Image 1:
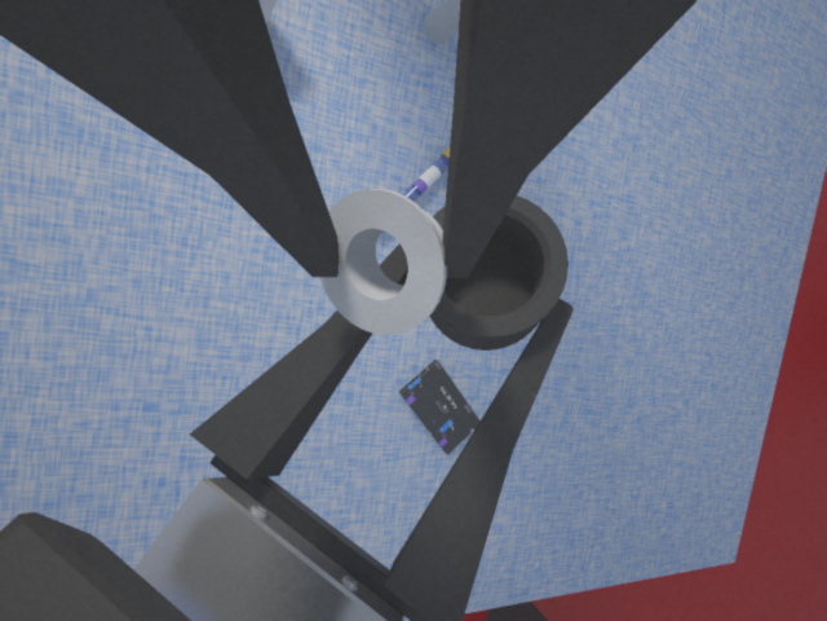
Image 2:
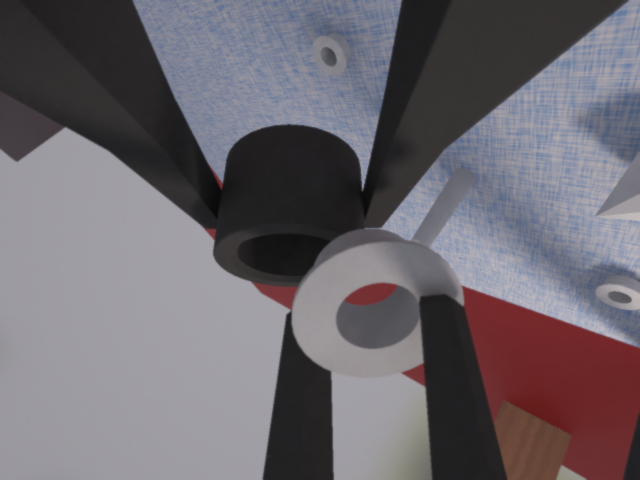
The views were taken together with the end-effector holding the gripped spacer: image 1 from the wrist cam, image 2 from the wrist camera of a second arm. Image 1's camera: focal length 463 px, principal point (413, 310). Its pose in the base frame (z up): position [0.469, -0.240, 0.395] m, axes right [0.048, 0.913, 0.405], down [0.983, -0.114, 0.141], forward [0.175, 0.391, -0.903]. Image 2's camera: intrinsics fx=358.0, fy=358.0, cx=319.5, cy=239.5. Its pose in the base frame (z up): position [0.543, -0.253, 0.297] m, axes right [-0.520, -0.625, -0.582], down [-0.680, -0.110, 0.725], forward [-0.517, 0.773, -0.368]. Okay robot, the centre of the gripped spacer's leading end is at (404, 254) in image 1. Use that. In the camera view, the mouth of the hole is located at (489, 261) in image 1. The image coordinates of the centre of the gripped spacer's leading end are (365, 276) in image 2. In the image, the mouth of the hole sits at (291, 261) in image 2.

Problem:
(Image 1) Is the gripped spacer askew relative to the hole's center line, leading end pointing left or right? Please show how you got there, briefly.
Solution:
Leading end at (404, 254)
10 mm back along its center line: (388, 260)
If it were straight, that would be at (399, 243)
The difference has a component of 13.1 px left
At about 3.37 px/mm, that's 13.1 / 3.37 = 3.9 mm
Its tail end leans asin(3.9 / 10) = 23° that way, so its leading end points right
Answer: right
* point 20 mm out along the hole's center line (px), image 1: (493, 240)
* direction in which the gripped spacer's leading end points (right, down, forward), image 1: [0.44, -0.28, 0.85]
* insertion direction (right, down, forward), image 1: [0.11, 0.20, 0.97]
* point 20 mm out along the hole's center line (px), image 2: (289, 320)
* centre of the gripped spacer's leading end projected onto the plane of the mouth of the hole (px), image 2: (363, 240)
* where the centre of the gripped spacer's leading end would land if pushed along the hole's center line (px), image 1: (408, 264)
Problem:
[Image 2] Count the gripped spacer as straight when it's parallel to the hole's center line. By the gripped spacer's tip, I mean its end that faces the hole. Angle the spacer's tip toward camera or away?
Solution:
toward
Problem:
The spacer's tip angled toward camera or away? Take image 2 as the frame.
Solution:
away
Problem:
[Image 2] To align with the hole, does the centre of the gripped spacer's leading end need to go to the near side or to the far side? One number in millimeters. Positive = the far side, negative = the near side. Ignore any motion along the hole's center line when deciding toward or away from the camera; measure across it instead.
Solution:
14.8
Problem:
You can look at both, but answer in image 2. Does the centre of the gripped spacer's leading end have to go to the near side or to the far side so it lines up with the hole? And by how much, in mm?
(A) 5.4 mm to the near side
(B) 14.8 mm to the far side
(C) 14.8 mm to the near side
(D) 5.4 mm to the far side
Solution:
B
